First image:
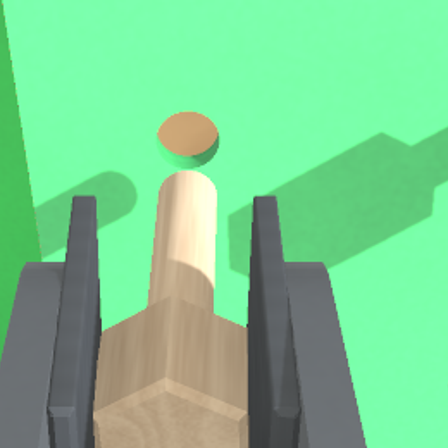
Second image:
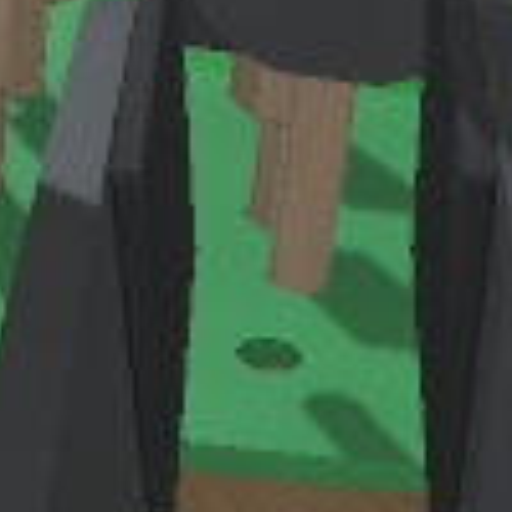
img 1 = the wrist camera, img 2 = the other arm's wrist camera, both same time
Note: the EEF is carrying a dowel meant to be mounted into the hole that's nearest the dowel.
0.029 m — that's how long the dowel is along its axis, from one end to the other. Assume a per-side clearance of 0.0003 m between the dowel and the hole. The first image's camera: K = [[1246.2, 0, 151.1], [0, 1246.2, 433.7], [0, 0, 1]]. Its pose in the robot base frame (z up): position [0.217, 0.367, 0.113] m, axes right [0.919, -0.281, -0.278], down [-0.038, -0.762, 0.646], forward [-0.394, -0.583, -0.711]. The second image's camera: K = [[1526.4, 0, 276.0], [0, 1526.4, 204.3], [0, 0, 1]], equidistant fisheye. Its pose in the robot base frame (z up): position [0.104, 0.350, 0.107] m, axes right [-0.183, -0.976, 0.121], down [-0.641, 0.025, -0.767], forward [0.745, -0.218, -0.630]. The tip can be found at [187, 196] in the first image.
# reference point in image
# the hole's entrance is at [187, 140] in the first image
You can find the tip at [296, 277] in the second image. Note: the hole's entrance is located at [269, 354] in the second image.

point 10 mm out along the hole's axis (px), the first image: [188, 205]
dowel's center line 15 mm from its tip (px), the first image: [180, 310]
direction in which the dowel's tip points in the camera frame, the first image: [0.06, -0.66, 0.75]
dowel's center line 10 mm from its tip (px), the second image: [315, 153]
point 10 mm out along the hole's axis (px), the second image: [286, 235]
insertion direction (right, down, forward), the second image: [-0.13, 0.91, 0.40]
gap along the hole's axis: 6.7 mm
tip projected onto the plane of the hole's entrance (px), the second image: [284, 357]
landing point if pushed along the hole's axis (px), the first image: [187, 153]
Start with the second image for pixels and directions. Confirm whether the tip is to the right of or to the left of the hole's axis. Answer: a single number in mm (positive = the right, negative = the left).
1.2
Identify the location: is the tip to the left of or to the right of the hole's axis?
right
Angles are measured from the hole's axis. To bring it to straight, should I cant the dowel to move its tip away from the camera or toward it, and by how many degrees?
Tip toward the camera, 2°
